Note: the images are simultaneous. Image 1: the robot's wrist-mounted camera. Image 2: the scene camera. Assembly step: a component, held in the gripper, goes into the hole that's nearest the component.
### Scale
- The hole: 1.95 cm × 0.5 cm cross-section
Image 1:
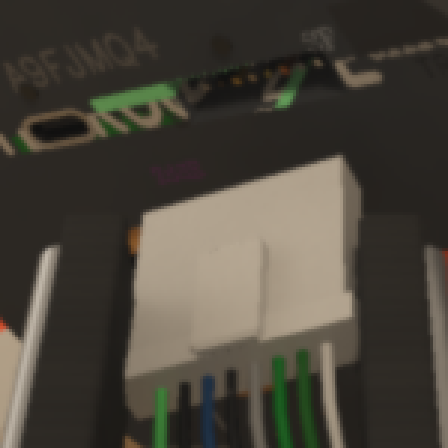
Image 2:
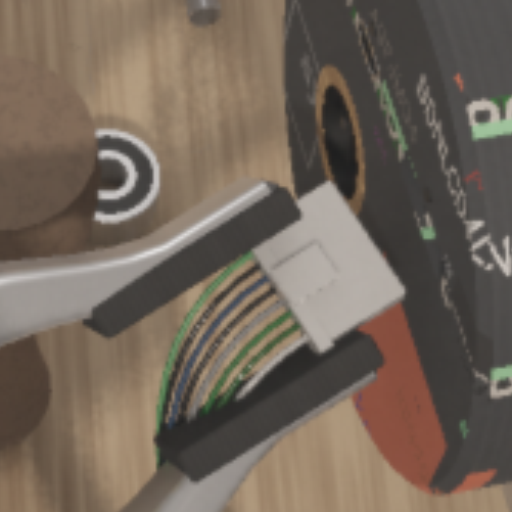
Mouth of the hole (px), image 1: [253, 87]
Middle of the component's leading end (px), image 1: [252, 198]
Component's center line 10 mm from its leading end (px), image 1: [246, 310]
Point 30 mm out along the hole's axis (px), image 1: [79, 412]
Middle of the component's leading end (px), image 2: [367, 239]
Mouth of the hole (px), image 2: [422, 214]
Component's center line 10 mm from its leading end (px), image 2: [307, 277]
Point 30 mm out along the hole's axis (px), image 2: [210, 253]
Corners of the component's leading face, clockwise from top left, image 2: [330, 179], [407, 291], [404, 299], [328, 188]
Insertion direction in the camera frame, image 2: [0.98, -0.18, 0.09]
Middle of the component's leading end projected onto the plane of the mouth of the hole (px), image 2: [412, 231]
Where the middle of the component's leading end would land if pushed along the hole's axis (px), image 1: [281, 139]
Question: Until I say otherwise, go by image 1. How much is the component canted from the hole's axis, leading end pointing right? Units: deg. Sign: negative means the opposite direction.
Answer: -20
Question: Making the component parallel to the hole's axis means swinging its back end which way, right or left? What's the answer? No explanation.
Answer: Left
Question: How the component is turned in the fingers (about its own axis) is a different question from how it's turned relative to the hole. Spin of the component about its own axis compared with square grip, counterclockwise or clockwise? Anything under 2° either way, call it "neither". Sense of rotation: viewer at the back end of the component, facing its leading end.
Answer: Counterclockwise
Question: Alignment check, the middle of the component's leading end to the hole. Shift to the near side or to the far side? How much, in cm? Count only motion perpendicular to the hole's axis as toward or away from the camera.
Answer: Near side, 0.42 cm
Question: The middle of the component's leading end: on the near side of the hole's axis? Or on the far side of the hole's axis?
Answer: Far side
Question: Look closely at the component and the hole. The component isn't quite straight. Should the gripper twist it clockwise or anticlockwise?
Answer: anticlockwise
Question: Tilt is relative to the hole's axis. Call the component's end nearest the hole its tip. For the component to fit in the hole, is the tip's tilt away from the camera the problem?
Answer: Yes
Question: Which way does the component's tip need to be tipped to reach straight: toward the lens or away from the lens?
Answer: Toward the lens, by 8°.
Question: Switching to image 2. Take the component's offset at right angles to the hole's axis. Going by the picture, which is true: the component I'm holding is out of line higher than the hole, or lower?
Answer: lower
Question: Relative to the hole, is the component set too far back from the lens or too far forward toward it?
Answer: Too far back from the lens, 5.7 mm.
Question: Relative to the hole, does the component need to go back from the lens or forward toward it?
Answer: Forward toward the lens, 5.7 mm.
